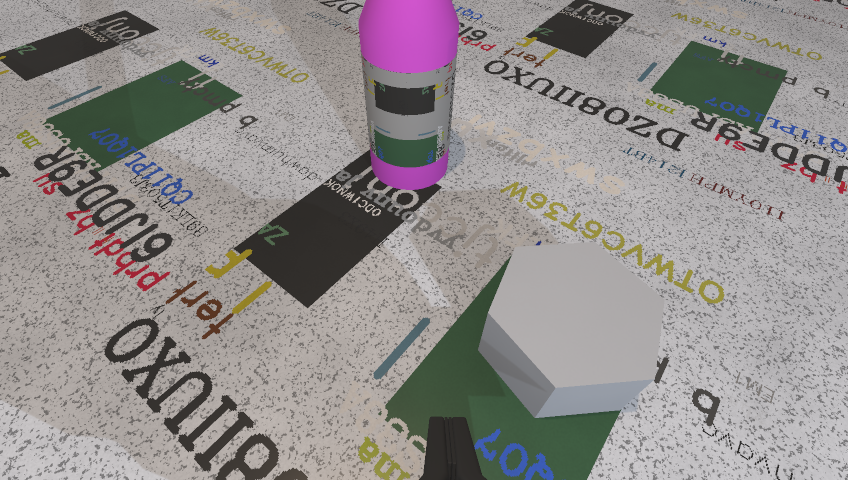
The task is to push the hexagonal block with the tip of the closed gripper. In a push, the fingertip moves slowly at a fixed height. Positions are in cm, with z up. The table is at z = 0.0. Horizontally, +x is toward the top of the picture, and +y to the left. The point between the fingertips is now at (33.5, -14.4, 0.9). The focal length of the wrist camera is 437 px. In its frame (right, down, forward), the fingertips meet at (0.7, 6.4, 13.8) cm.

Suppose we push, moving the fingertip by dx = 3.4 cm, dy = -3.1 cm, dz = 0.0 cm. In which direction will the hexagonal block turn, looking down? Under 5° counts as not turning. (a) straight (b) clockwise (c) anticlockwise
b
